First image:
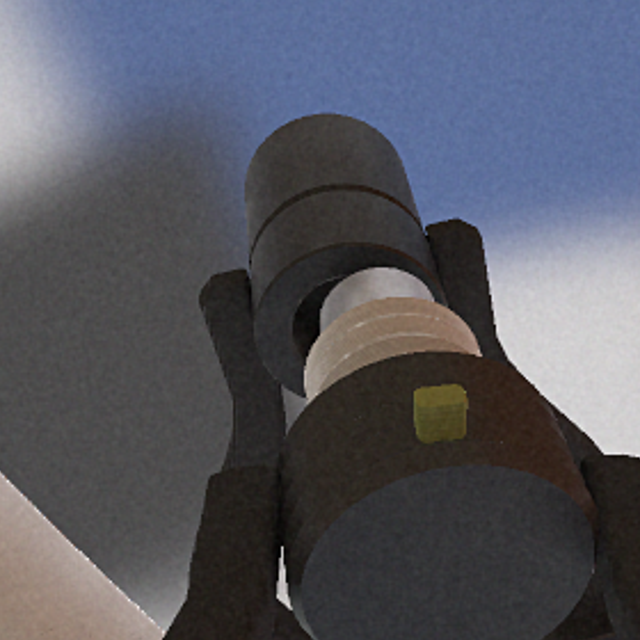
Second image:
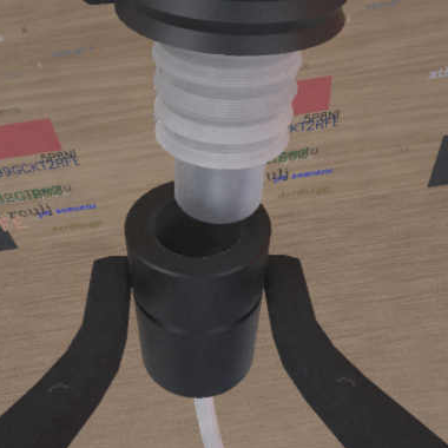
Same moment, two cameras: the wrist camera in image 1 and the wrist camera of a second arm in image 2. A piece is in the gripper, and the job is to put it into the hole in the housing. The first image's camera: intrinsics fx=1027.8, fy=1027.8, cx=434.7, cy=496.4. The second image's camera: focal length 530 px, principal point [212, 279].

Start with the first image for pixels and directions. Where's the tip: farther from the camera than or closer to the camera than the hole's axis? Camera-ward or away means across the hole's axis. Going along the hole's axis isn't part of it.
Closer
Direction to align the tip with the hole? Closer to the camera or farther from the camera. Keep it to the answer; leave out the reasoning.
Farther
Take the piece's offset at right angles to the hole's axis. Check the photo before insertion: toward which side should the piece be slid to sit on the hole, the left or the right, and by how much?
The left, 3.4 mm
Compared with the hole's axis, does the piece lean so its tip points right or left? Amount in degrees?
1.5° left
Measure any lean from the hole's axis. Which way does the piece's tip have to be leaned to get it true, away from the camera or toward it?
Toward
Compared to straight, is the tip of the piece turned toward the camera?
No
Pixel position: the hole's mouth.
[353, 331]
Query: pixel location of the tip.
[377, 318]
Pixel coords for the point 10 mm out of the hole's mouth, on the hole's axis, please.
[362, 377]
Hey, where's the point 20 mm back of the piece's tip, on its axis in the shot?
[403, 411]
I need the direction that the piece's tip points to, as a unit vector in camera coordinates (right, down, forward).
[-0.18, -0.65, 0.74]
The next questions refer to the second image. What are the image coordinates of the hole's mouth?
[198, 222]
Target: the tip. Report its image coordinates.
[217, 197]
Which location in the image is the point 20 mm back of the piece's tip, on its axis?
[225, 87]
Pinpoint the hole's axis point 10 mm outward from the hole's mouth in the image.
[198, 175]
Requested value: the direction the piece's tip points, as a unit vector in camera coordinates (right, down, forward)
[-0.05, 0.69, 0.72]
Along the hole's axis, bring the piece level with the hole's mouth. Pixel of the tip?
[217, 210]
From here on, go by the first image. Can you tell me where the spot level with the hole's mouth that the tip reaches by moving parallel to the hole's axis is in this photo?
[375, 305]
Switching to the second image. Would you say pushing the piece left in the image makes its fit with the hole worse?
No
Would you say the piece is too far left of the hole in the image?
No
